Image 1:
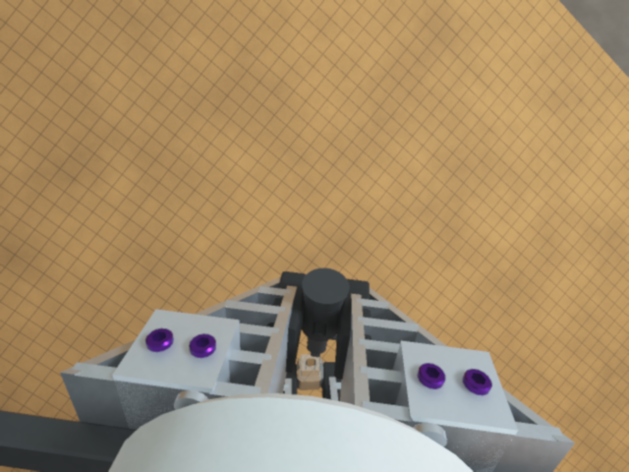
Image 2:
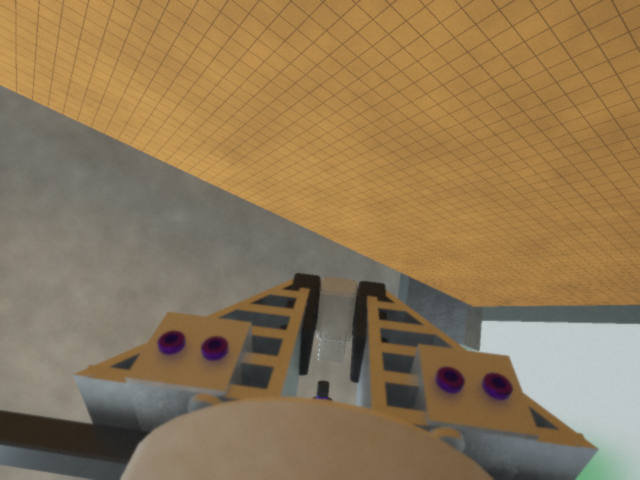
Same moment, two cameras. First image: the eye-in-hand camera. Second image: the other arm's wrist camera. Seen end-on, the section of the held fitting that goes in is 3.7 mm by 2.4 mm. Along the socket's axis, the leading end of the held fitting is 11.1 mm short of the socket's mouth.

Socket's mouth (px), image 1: (310, 362)
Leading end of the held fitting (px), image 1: (315, 353)
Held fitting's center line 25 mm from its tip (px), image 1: (319, 329)
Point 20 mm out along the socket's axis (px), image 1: (312, 344)
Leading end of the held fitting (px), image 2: (323, 383)
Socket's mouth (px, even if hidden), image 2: (331, 354)
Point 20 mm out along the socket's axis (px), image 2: (325, 404)
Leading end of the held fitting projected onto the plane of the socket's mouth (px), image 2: (326, 354)
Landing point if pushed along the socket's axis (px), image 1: (314, 363)
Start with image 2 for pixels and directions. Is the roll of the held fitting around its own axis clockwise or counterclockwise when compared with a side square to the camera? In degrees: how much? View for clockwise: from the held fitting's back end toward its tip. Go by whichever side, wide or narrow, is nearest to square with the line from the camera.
Unclear from this view: probably between 26 deg clockwise and 3 deg counterclockwise. A closer look or another angle would help.
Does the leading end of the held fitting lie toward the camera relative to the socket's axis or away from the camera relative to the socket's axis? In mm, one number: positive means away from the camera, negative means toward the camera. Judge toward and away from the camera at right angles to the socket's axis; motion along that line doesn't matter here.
-0.4
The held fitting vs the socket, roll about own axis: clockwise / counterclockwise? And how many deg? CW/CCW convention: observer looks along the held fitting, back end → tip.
9 deg clockwise
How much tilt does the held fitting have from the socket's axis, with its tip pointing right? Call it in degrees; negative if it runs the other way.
0
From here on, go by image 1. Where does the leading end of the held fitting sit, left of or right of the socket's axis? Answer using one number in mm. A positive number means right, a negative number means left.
1.4
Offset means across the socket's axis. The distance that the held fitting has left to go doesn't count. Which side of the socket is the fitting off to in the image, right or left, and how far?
Right, 1.4 mm
